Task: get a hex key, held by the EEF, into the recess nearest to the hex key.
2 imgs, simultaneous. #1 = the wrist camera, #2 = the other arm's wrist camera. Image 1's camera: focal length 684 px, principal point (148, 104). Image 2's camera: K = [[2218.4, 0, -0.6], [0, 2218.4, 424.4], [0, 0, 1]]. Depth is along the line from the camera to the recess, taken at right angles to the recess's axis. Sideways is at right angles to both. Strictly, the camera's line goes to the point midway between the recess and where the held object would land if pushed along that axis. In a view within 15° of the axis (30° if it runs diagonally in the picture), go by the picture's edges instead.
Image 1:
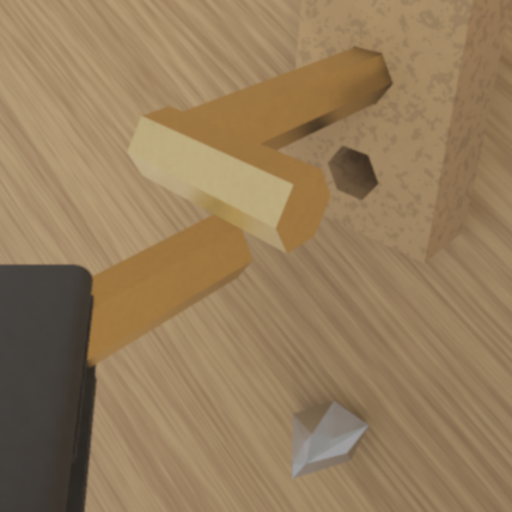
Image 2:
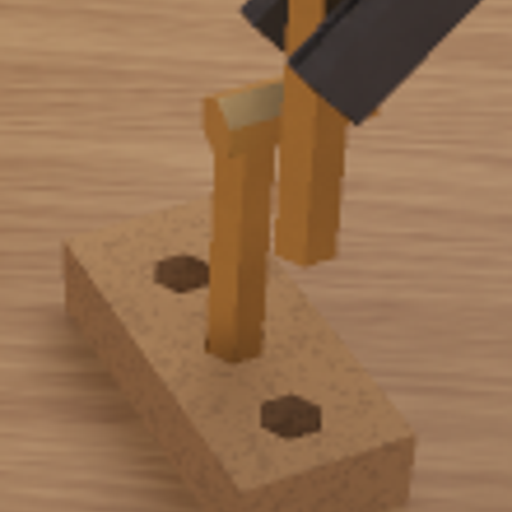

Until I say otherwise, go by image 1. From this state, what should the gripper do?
It's lined up and straight, so guide it straight in.
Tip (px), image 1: (229, 243)
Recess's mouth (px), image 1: (352, 172)
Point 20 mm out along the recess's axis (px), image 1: (279, 214)
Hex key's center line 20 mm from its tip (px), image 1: (121, 304)
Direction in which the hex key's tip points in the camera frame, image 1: [0.75, -0.26, 0.61]
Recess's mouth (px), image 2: (290, 416)
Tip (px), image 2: (305, 248)
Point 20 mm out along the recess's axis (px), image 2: (298, 313)
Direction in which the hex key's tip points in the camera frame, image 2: [0.04, 0.72, 0.69]
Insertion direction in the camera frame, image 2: [0.03, 0.72, 0.69]
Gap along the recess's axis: 32 mm
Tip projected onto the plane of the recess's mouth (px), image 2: (291, 416)
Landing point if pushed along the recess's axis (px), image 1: (353, 173)
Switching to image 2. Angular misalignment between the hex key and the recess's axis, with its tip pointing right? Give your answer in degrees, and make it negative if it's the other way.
0
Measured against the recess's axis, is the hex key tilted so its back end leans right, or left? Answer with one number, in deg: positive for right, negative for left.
0
